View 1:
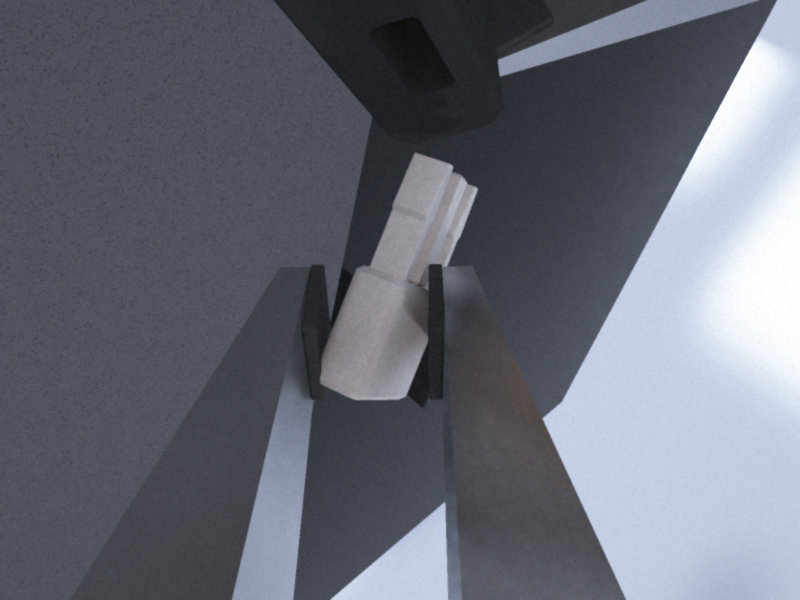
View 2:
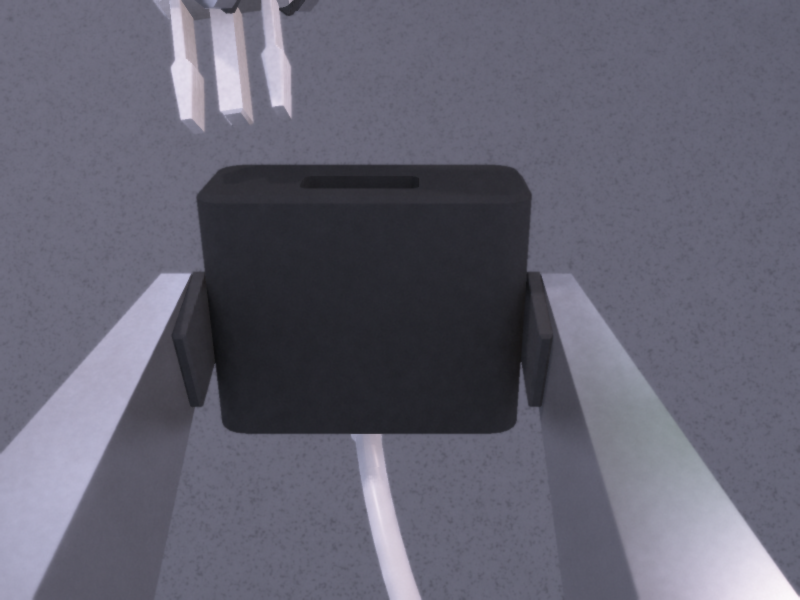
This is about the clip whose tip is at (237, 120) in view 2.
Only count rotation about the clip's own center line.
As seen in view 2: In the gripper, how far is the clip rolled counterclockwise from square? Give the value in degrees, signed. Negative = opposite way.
-22

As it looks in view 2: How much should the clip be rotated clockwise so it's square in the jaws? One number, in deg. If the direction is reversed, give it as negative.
-22

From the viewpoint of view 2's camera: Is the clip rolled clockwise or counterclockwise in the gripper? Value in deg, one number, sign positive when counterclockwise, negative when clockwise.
-22

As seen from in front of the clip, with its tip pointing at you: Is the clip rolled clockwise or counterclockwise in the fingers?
Clockwise
